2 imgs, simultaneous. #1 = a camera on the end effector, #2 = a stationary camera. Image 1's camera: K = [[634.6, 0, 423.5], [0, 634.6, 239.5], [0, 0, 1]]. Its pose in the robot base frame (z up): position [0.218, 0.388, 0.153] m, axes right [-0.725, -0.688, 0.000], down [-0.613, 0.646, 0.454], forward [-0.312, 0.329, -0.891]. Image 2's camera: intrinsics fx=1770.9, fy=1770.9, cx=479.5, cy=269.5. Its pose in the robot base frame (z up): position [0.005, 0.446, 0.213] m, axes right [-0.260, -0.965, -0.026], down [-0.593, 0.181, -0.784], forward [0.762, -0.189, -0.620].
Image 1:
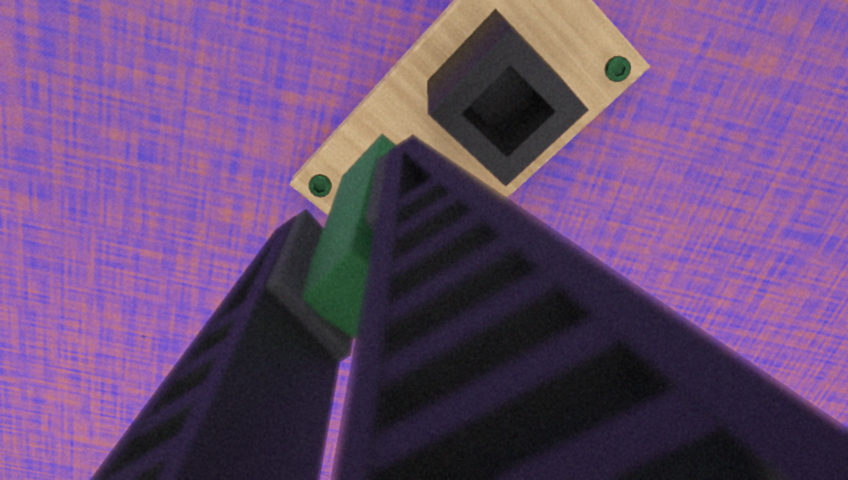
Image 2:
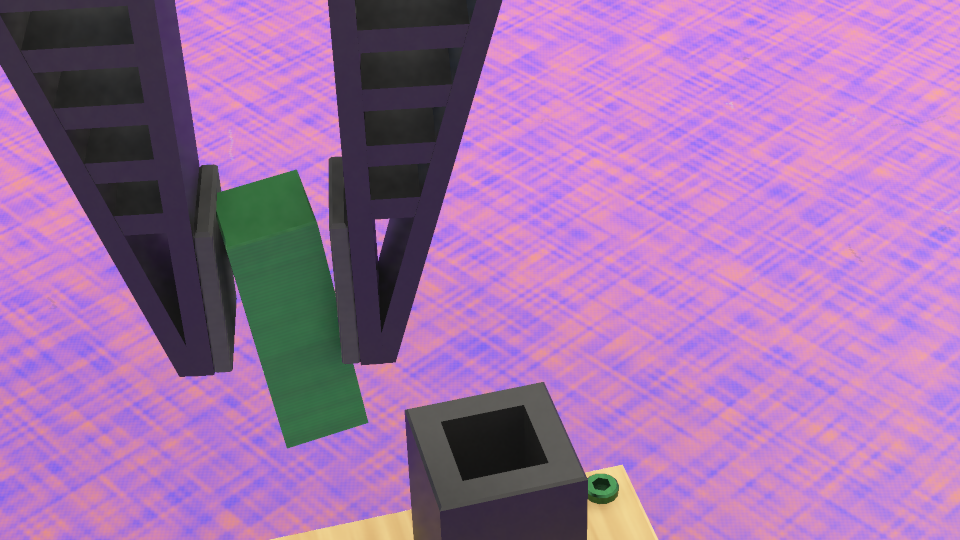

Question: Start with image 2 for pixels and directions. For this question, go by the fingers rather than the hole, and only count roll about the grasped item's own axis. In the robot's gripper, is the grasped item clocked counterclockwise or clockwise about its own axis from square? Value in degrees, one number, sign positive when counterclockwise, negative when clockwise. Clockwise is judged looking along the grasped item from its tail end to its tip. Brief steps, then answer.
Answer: Across its tip, its midline runs from (278, 421) to (358, 396)
Square in the fingers, that would run from (277, 414) to (359, 402)
So it's rolled about 13° counterclockwise
So: 13
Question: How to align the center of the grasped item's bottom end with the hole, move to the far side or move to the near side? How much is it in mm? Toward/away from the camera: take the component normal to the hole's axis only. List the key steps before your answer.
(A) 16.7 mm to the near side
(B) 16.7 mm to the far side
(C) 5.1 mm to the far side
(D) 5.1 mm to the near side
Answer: Image 2: tip at (318, 408), hole at (493, 442)
Image 1: tip at (386, 174), hole at (508, 112)
Let g be the gap along the axis, d the offset away from image 2's camera, and s the offset to the right in image 2
s ≈ -24.7 mm
In image 2 it looks 5.5 mm out along the axis: 0.72 g + 0.69 d + 0.05 s = 5.5
In image 1 it looks 0.8 mm out along the axis: 0.3 g - 0.94 d - 0.17 s = 0.8
Solving: g = 4.5 mm, d = 5.1 mm
So: D
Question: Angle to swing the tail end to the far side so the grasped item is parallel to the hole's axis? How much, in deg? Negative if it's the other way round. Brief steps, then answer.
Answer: Tip at (318, 408)
30 mm back along its center line: (275, 253)
If it were straight, that would be at (300, 242)
The difference has a component of 7.9 px to the near side
At about 4.57 px/mm, that's 7.9 / 4.57 = 1.7 mm
Its tail end leans asin(1.7 / 30) = 3° that way, so its tip points to the far side
So: 3
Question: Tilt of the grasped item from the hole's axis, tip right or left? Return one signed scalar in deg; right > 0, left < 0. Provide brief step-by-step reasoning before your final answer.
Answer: Tip at (318, 408)
30 mm back along its center line: (275, 253)
If it were straight, that would be at (300, 242)
The difference has a component of 25.1 px left
At about 7.57 px/mm, that's 25.1 / 7.57 = 3.3 mm
Its tail end leans asin(3.3 / 30) = 6° that way, so its tip points right
So: 6
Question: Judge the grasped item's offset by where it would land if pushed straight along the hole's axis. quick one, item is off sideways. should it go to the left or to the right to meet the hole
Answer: to the right
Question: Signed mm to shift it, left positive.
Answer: -24.7 mm
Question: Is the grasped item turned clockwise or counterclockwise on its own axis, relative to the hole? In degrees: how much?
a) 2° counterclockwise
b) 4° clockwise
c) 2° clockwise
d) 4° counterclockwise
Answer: a
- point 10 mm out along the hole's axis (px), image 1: (515, 128)
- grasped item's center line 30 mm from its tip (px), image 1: (365, 267)
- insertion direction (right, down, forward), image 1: [0.00, -0.45, 0.89]
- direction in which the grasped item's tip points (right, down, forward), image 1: [0.06, -0.55, 0.83]
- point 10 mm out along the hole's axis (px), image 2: (492, 390)
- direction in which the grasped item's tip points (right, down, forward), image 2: [0.13, 0.73, 0.67]
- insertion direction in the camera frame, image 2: [0.03, 0.78, 0.62]
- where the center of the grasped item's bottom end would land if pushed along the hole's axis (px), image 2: (321, 431)
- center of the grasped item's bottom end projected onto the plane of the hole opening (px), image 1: (387, 165)
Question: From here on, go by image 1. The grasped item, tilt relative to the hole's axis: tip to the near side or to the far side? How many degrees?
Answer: near side, 6°
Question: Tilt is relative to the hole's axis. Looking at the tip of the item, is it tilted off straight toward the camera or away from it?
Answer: Toward
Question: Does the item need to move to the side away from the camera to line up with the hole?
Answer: No
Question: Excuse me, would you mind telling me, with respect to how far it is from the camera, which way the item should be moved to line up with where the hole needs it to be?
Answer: Nearer the camera
